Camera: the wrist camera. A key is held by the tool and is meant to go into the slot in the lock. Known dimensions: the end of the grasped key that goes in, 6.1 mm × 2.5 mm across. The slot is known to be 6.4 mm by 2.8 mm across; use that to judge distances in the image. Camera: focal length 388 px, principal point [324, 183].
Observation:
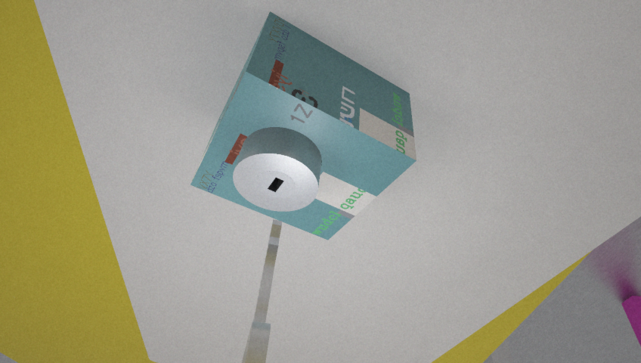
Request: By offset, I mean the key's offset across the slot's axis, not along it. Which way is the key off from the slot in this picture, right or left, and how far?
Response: Right, 2.7 mm
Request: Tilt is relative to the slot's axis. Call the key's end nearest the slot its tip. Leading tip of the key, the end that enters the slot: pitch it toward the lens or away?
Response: Toward the lens
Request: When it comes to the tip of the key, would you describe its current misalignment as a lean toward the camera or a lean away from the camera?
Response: Away
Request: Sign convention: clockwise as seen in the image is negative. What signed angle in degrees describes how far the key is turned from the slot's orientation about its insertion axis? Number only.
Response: 16
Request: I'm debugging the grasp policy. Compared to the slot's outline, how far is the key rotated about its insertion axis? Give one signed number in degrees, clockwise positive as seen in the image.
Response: -16°
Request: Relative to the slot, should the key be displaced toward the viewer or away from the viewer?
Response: Away from the viewer
